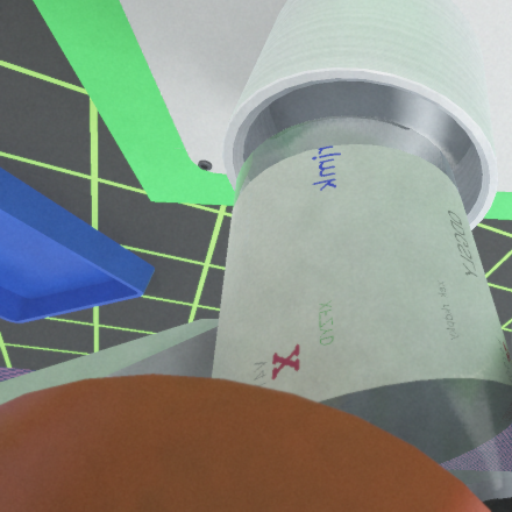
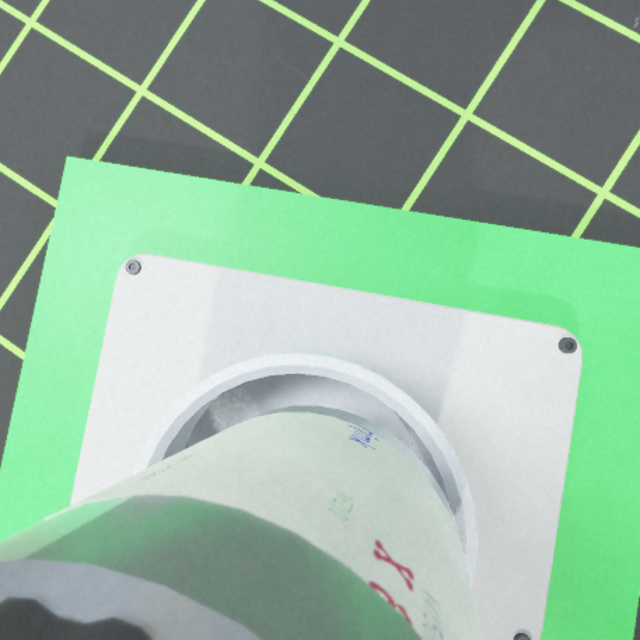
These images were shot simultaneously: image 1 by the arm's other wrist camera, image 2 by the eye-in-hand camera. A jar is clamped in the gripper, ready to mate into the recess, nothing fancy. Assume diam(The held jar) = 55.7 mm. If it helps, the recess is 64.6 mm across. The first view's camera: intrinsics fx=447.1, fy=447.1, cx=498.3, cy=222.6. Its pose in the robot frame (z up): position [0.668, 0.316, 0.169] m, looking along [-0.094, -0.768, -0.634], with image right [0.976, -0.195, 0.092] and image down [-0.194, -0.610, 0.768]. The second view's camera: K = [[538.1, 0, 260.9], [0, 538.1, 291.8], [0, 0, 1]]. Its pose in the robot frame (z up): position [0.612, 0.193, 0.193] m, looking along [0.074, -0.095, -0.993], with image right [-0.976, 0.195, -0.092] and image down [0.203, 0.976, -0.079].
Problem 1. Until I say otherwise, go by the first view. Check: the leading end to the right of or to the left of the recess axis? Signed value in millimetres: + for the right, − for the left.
-3.7

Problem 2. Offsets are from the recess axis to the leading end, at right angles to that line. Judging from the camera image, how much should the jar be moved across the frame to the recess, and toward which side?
3.7 mm toward the right

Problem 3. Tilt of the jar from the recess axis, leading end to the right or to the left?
Left
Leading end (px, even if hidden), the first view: [353, 196]
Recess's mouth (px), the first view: [369, 185]
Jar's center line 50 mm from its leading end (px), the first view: [371, 368]
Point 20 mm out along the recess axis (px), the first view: [361, 242]
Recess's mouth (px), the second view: [296, 530]
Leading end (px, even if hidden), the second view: [313, 546]
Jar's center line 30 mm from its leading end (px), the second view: [275, 624]
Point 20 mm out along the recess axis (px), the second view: [292, 573]
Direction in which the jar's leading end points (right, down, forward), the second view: [0.27, 0.08, 0.96]
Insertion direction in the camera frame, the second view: [0.09, 0.08, 0.99]
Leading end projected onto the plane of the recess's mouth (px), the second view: [313, 537]
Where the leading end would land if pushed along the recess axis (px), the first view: [355, 183]

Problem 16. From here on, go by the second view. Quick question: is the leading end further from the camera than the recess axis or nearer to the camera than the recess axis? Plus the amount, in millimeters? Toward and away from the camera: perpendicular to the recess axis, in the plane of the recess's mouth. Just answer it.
Further, 1.0 mm

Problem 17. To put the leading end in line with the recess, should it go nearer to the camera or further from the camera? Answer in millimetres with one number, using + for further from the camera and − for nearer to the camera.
-1.0

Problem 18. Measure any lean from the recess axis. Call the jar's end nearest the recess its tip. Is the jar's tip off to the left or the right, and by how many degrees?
The right, 11°
